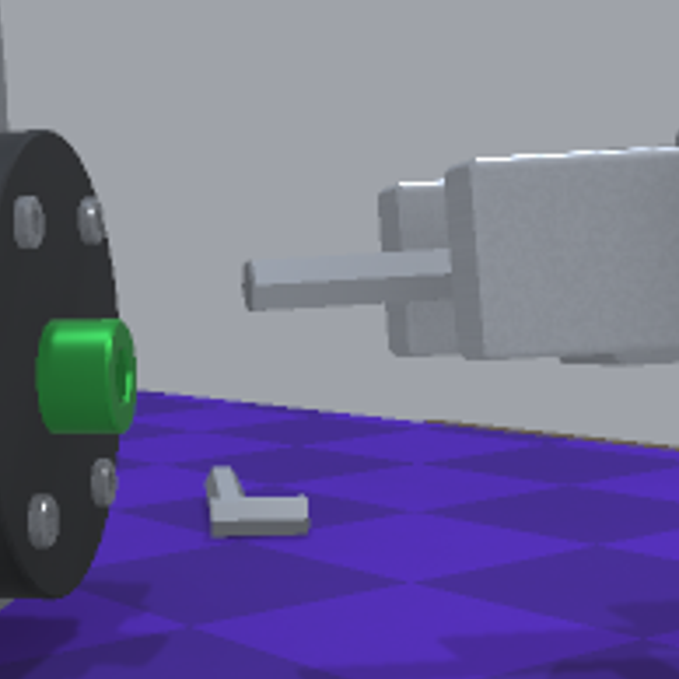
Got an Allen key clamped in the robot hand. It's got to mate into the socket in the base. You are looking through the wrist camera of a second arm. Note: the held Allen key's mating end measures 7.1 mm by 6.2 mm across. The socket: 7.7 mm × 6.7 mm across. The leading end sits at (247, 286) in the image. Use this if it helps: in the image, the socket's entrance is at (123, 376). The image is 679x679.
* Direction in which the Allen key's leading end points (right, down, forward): [-1.00, 0.06, -0.01]
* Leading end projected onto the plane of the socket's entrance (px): (102, 291)
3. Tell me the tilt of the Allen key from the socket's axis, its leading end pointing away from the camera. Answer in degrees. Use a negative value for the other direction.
-21
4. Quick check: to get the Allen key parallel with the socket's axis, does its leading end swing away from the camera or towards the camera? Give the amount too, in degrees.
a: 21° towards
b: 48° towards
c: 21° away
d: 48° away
c
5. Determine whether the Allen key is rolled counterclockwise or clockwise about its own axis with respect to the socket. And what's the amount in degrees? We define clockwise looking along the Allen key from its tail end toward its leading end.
Unclear from this view: probably between 22° clockwise and 7° counterclockwise. I'd look again from closer, or from another side.
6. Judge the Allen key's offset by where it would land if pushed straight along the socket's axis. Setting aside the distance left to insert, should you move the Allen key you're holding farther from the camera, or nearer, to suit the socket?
Farther
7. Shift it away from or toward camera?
Away
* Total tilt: 21°
